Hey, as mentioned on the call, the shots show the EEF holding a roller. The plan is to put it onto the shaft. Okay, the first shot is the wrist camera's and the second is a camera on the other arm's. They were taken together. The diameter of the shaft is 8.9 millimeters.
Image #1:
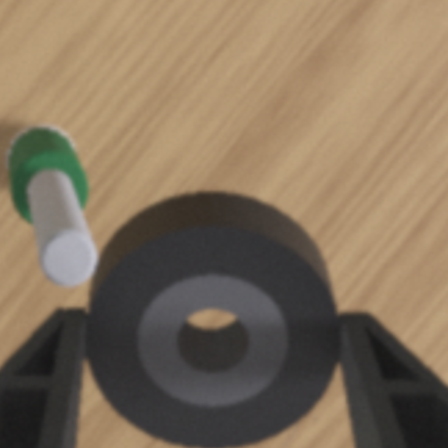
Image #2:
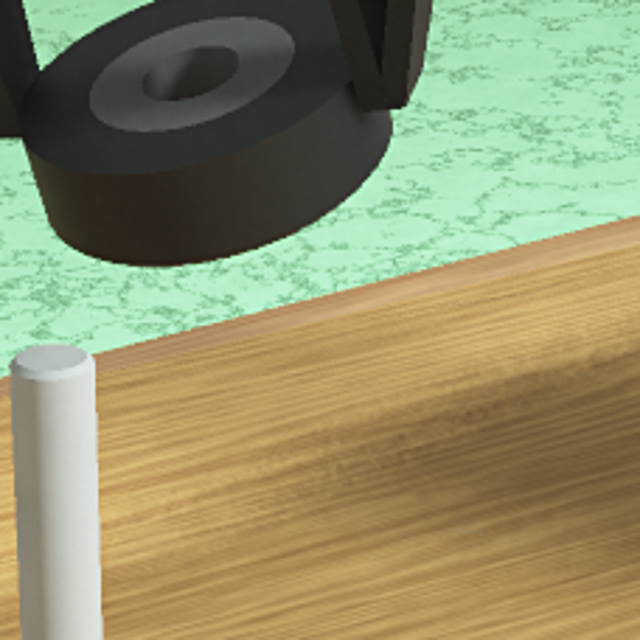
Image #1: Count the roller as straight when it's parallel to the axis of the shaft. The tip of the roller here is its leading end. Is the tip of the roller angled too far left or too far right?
Too far right
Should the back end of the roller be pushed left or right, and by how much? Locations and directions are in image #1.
Right, 8°
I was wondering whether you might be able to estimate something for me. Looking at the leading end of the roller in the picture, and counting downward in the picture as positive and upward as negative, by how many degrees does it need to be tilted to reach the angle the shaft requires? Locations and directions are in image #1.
+16°
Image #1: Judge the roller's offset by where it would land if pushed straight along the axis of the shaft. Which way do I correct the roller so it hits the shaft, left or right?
left
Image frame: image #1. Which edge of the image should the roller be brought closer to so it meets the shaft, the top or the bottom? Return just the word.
top
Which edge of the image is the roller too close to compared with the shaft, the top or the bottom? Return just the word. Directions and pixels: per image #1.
bottom
